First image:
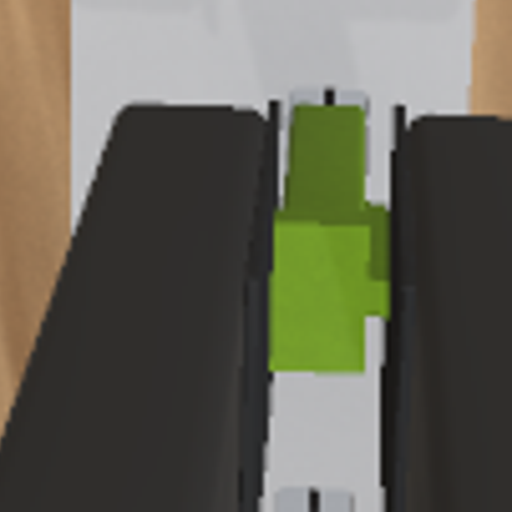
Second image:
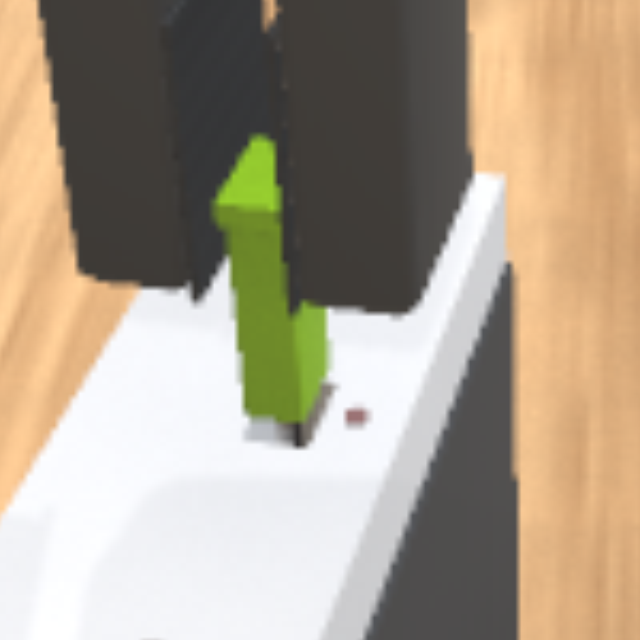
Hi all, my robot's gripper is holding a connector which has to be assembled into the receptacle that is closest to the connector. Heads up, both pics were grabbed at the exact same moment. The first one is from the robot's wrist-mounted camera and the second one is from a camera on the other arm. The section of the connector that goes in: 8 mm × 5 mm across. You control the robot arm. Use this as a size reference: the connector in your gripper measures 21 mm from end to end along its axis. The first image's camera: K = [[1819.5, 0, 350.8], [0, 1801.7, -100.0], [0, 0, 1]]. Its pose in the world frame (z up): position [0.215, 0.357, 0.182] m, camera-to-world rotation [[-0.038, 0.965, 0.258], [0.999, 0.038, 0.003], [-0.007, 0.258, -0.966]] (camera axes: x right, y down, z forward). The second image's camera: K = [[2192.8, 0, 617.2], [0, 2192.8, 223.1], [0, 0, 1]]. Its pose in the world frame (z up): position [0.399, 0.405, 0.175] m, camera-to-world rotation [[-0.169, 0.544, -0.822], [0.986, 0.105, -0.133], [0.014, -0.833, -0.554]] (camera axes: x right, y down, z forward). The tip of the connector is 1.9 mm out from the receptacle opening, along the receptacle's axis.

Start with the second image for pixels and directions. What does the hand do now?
It's lined up and straight, so guide it straight in.
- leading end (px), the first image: [326, 156]
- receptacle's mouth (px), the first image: [327, 146]
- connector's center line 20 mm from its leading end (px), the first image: [319, 291]
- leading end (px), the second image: [288, 392]
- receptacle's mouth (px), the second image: [289, 411]
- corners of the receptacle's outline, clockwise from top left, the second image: [272, 375], [337, 383], [308, 448], [240, 440]
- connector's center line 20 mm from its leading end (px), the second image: [270, 185]
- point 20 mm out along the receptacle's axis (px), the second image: [271, 206]
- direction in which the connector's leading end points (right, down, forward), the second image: [-0.01, 0.83, 0.55]
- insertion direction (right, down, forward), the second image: [-0.01, 0.83, 0.55]
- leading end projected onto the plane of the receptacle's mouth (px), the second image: [289, 411]
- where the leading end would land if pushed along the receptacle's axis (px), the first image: [327, 146]
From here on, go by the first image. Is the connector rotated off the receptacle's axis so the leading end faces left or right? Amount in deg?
0 deg
